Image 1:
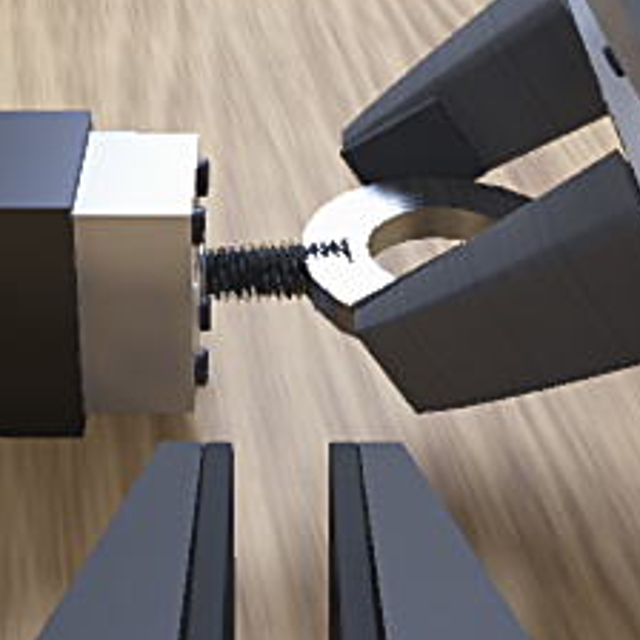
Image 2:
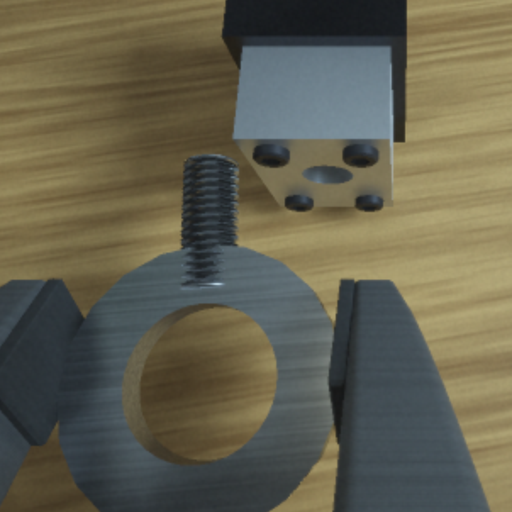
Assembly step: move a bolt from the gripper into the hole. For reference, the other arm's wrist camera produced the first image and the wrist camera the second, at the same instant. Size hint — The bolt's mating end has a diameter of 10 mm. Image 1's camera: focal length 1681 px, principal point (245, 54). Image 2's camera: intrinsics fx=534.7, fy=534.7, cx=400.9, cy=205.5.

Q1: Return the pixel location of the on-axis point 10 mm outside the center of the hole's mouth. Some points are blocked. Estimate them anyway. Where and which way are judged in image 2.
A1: (325, 222)

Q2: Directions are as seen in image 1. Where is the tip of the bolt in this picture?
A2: (200, 274)

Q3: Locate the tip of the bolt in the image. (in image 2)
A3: (211, 163)

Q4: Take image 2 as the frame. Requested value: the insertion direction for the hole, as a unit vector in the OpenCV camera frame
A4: [0.00, -0.95, 0.31]

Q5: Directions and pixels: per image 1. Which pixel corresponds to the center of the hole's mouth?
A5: (196, 260)

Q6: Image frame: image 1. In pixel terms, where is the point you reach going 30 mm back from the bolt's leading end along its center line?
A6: (389, 265)

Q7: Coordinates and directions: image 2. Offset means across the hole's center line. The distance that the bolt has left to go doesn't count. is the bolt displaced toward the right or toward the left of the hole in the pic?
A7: toward the left

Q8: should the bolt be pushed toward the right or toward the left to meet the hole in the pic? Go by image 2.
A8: toward the right

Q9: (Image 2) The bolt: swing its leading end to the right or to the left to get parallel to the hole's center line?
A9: Right

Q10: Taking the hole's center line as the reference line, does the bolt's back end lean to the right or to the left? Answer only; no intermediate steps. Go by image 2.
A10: Right

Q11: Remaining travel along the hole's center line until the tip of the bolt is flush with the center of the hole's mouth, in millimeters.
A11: 2 mm

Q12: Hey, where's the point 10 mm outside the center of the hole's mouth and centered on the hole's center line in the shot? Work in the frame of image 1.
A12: (255, 260)

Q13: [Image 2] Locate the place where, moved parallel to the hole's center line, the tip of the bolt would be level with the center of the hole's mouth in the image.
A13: (212, 155)

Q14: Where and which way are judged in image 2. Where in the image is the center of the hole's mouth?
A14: (327, 175)

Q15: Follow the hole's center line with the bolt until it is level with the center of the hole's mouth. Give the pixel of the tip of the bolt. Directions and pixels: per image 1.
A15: (189, 274)

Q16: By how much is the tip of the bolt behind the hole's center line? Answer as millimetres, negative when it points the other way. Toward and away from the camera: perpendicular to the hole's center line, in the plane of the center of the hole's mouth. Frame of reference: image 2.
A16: -5

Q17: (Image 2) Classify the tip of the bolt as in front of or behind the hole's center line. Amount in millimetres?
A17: In front, 5 mm

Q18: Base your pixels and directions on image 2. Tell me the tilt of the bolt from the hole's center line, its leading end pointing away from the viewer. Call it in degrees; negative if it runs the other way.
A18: 1

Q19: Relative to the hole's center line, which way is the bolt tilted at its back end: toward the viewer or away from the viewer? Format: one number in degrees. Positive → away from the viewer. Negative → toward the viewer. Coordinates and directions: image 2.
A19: -1

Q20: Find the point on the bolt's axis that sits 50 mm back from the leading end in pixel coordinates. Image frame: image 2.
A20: (204, 458)

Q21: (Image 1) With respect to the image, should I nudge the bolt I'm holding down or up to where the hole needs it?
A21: up

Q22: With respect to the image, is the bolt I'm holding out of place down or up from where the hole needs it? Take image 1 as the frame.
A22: down
